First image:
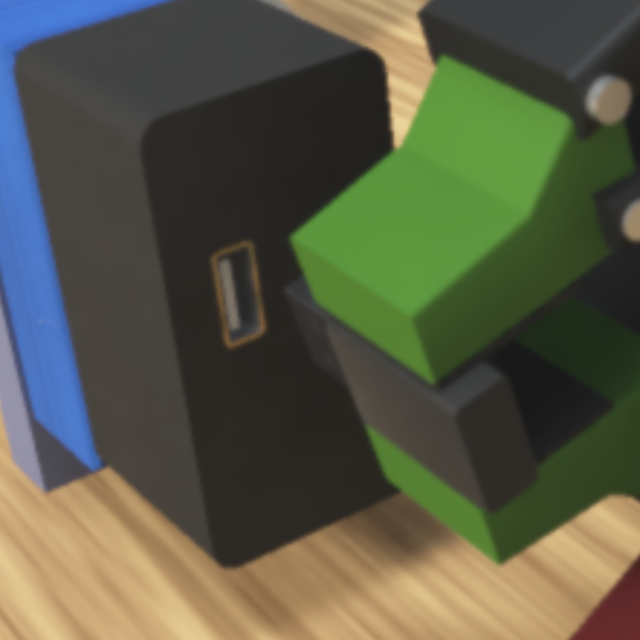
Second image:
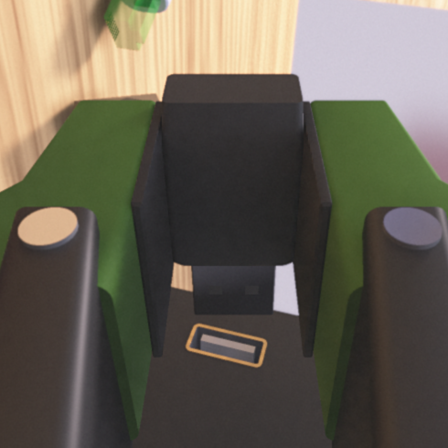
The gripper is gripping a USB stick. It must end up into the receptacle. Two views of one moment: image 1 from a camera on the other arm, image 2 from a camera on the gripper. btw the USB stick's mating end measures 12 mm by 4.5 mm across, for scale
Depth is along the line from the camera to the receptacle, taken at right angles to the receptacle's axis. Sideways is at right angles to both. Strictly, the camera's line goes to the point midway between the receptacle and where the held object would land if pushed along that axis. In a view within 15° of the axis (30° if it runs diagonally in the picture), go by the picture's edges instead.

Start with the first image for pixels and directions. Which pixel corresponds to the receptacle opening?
(239, 294)

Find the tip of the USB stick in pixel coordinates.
(313, 315)

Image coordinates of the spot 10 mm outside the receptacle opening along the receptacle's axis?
(280, 322)

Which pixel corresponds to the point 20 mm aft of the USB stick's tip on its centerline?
(407, 382)

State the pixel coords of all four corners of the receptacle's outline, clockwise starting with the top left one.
(215, 257), (248, 244), (261, 331), (229, 343)

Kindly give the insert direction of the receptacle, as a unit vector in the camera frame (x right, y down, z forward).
[-0.57, -0.40, 0.72]

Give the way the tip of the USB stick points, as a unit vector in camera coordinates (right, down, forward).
[-0.57, -0.43, 0.70]

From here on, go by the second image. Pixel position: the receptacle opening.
(226, 344)

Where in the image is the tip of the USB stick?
(233, 304)

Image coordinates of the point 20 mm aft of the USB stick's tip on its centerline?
(233, 203)

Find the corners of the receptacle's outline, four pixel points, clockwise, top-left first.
(197, 326), (264, 341), (258, 364), (188, 347)

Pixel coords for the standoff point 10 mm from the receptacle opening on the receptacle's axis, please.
(228, 306)

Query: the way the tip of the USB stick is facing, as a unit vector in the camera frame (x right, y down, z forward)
[0.00, 0.81, 0.59]

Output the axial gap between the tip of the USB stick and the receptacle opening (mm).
13.9

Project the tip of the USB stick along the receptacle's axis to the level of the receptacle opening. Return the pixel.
(231, 359)

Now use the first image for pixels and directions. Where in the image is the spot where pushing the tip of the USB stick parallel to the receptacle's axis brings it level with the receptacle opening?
(254, 277)

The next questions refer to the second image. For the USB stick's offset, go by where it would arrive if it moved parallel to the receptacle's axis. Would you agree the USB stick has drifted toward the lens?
Yes

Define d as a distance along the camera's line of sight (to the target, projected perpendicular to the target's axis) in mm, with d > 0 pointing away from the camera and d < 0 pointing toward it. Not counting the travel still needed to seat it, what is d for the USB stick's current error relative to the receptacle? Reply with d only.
-2.8

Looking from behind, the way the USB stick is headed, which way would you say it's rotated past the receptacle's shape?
Counterclockwise.

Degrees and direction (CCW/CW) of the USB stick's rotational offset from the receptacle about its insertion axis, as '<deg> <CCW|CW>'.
15 CCW

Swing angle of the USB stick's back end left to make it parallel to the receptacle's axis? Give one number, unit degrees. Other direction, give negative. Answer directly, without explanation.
-2

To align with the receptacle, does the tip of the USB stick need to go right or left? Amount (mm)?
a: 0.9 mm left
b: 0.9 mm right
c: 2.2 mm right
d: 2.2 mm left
a

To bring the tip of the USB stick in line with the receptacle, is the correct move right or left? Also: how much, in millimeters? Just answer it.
0.9 mm left

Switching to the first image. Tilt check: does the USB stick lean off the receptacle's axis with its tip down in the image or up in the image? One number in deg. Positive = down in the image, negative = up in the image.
-1

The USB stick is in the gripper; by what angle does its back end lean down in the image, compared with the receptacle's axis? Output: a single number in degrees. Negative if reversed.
1
